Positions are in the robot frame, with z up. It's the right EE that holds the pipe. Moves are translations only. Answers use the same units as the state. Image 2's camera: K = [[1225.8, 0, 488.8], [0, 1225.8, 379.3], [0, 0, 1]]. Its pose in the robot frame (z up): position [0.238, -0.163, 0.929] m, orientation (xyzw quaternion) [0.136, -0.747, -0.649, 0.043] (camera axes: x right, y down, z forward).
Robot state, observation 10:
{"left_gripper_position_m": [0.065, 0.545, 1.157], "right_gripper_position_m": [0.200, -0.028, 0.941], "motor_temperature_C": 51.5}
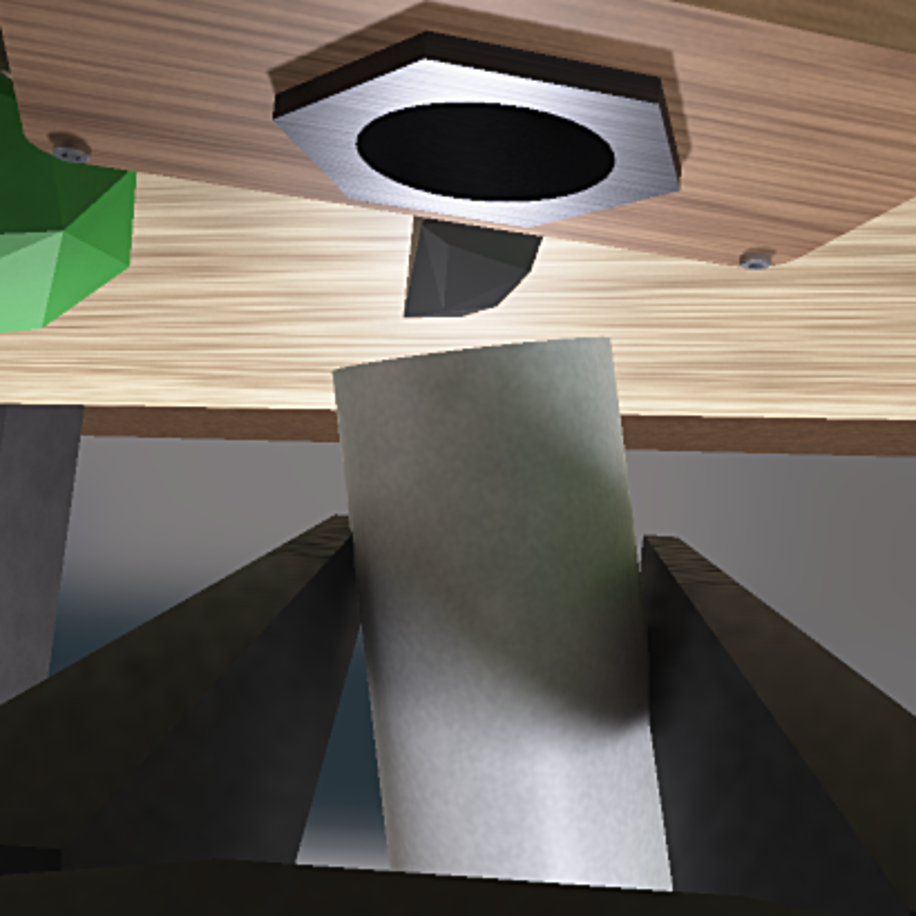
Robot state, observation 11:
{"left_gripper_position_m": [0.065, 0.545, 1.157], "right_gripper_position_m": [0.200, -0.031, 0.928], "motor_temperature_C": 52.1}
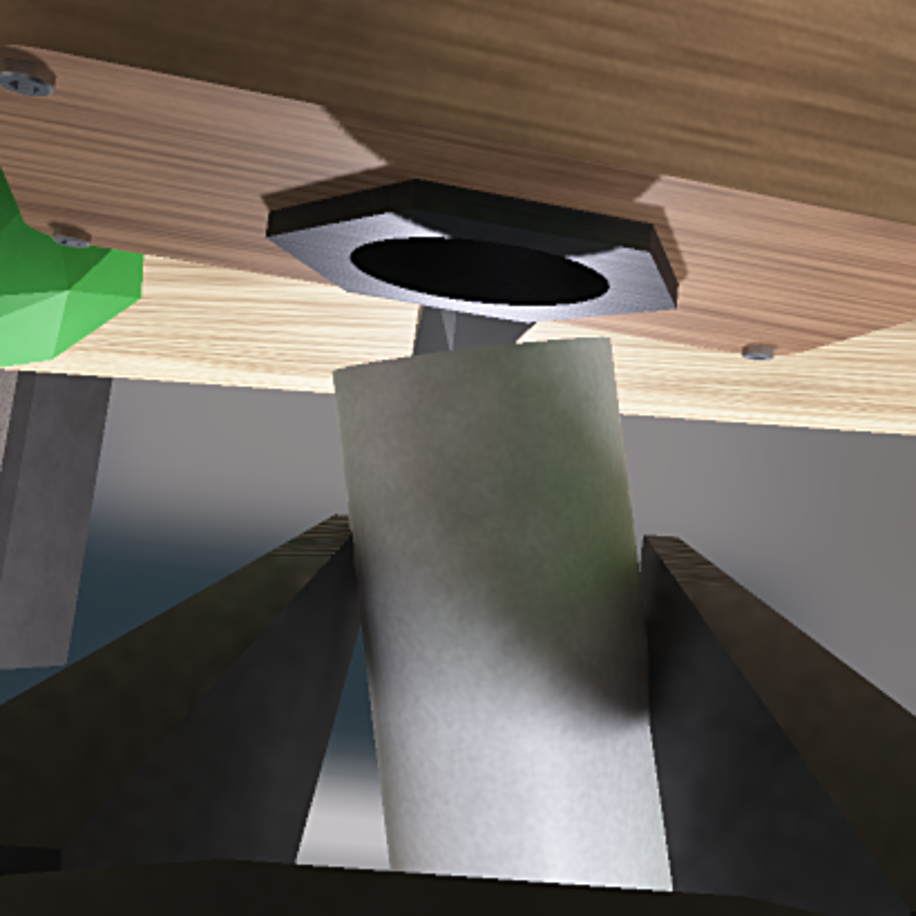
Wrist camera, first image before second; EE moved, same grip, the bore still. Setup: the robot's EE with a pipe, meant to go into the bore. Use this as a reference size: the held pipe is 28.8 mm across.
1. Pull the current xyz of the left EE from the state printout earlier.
[0.065, 0.545, 1.157]
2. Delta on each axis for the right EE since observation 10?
[0.000, -0.003, -0.013]
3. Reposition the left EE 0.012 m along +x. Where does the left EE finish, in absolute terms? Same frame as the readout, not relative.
[0.077, 0.545, 1.157]
